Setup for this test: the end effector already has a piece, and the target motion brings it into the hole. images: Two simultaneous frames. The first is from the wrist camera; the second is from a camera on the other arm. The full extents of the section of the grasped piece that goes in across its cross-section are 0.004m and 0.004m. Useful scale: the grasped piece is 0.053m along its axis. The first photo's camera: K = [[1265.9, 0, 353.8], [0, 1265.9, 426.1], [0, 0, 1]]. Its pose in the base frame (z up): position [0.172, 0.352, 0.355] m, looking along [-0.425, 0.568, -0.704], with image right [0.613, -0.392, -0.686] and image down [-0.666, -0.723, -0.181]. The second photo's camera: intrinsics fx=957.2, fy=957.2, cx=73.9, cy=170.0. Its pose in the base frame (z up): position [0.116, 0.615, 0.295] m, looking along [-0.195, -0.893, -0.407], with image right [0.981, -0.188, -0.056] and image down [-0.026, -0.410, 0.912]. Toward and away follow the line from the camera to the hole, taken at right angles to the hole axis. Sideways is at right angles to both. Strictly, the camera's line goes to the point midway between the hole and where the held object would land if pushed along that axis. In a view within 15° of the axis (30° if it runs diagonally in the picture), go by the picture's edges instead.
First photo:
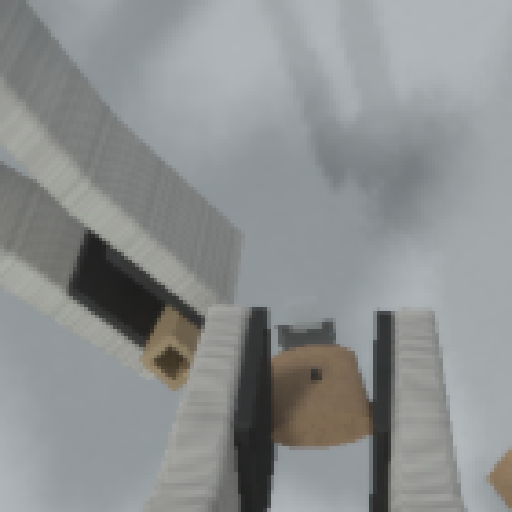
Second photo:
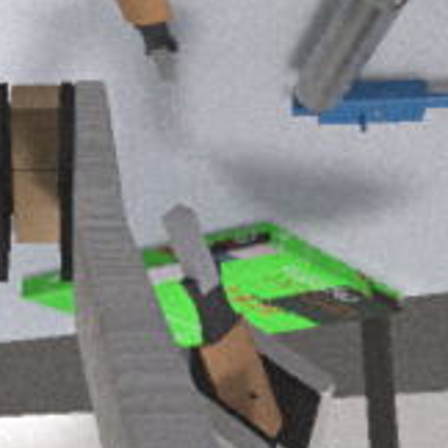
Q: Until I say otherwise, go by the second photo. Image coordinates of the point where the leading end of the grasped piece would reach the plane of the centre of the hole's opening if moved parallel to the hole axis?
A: (177, 207)
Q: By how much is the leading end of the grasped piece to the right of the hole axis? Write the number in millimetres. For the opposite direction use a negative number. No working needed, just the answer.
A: 22
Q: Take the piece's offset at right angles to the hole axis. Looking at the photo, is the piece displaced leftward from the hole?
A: No
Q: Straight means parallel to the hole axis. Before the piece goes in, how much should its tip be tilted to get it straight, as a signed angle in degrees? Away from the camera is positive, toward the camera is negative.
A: -4°
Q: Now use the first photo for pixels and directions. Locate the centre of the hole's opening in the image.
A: (172, 363)
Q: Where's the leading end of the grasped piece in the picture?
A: (302, 310)
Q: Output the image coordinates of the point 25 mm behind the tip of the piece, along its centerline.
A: (311, 358)
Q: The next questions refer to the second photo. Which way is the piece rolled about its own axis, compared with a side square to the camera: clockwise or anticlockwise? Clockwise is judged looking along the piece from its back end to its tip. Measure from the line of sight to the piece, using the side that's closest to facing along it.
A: clockwise
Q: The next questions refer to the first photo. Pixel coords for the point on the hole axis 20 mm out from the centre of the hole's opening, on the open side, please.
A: (137, 442)
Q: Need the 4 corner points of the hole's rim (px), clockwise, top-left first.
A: (150, 362), (170, 345), (193, 365), (173, 381)
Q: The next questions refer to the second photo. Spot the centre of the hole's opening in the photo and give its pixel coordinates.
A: (39, 229)
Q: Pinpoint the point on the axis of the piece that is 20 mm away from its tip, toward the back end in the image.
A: (212, 305)
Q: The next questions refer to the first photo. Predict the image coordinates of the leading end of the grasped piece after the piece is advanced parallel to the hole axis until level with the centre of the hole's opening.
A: (303, 306)
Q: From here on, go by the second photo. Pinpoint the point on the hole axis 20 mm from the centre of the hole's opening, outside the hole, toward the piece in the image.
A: (42, 324)
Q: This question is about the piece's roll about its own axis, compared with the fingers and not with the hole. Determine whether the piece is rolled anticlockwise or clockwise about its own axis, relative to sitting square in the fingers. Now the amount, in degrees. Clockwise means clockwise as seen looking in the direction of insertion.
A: Can't tell exactly from this view: somewhere between 16° clockwise and 17° anticlockwise. I'd look again from closer, or from another side.
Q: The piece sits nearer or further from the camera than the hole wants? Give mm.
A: Further, 7 mm.
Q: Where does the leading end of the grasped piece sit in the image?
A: (177, 212)
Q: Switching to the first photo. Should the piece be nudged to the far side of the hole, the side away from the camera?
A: Yes
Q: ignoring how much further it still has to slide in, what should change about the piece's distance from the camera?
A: make it farther
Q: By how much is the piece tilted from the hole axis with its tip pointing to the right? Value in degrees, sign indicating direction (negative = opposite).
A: -5
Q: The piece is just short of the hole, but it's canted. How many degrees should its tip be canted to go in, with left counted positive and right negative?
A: -5°
